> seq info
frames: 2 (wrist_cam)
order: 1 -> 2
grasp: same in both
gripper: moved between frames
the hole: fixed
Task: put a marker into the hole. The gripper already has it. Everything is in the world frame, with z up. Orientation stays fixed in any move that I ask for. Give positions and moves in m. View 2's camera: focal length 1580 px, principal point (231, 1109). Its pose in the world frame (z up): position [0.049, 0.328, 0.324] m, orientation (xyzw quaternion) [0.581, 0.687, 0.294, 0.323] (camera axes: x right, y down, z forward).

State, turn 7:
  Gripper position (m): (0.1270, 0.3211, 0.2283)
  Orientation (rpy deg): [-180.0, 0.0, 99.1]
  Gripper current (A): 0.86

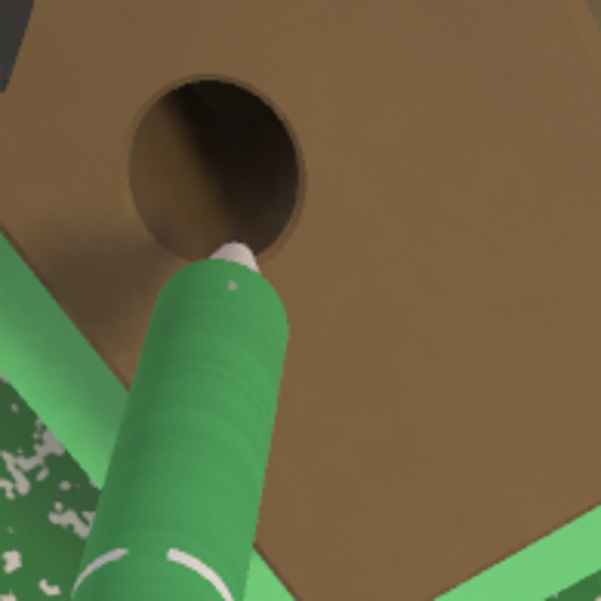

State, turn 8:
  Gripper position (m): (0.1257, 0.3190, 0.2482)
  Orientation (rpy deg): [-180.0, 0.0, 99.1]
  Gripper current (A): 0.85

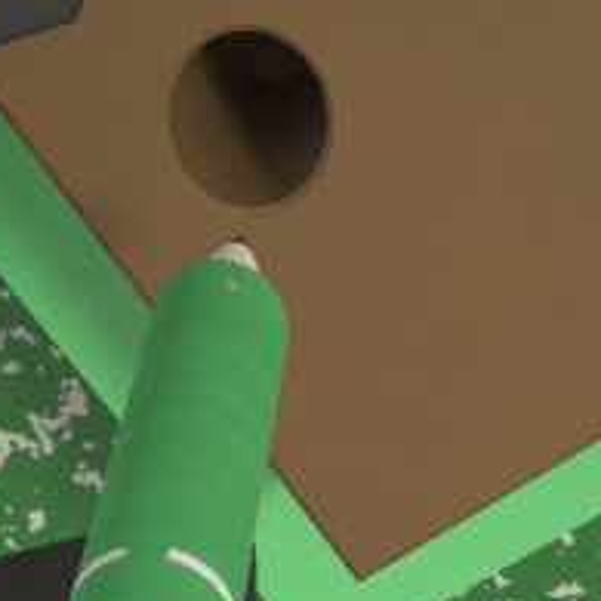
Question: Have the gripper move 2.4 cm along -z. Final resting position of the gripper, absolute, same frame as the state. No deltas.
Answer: (0.1257, 0.3190, 0.2242)
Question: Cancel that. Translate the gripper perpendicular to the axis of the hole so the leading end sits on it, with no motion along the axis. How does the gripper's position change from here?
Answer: (-0.0007, -0.0021, 0.0000)
